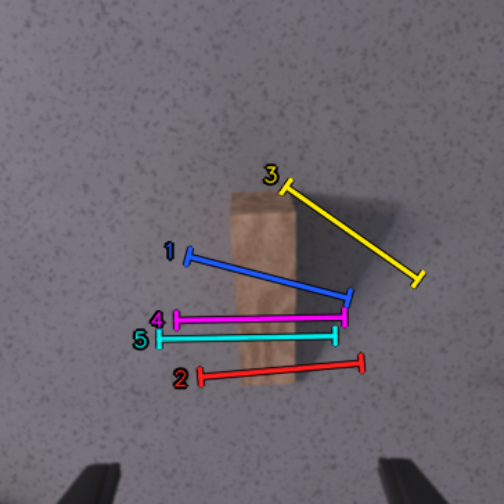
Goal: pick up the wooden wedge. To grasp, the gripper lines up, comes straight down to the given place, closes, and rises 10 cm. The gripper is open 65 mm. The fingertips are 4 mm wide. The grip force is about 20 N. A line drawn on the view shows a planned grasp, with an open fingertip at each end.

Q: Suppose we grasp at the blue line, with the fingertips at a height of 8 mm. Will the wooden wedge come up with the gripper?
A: Yes
